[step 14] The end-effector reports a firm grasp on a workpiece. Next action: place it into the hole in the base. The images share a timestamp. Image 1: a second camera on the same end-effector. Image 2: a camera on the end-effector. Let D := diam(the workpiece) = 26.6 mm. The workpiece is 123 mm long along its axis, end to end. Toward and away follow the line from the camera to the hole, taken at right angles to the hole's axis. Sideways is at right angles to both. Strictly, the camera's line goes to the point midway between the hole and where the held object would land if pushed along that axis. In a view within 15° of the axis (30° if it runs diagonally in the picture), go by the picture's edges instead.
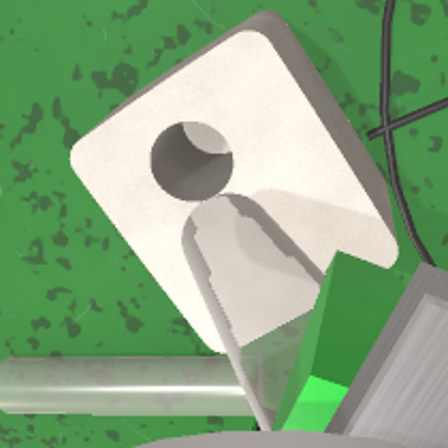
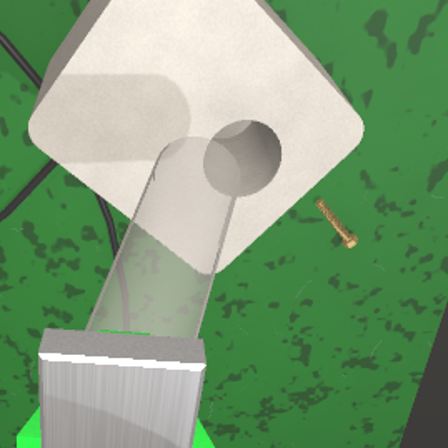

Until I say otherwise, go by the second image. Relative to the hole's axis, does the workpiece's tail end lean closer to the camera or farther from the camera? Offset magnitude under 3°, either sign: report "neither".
Farther
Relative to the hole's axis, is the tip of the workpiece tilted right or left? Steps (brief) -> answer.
Tip at (197, 175)
50 mm back along its center line: (157, 289)
If it were straight, that would be at (212, 262)
The difference has a component of 61.9 px left
At about 3.98 px/mm, that's 61.9 / 3.98 = 15.6 mm
Its tail end leans asin(15.6 / 50) = 18° that way, so its tip points right
Answer: Right
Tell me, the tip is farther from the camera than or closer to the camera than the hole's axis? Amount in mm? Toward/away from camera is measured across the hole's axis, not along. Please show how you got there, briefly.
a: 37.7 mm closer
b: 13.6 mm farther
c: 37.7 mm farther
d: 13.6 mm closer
The second image: tip at (197, 175), hole at (242, 160)
The first image: tip at (226, 237), hole at (191, 162)
Let g be the gap along the axis, d the offset away from the second image's camera, and s the offset to the right in the second image
s ≈ -14.9 mm
In the second image it looks -0.9 mm out along the axis: 0.41 g + 0.91 d + 0.07 s = -0.9
In the first image it looks 13.3 mm out along the axis: 0.34 g - 0.78 d + 0.52 s = 13.3
Solving: g = 30.6 mm, d = -13.6 mm
Answer: d
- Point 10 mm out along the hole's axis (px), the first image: (185, 171)
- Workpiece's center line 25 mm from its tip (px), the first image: (244, 263)
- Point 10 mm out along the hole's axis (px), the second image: (246, 172)
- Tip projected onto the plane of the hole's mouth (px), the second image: (190, 136)
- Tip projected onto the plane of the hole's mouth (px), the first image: (239, 201)
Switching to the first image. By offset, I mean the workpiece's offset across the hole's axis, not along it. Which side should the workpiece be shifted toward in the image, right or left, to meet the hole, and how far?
Left, 19.5 mm
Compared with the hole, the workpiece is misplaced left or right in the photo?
Right
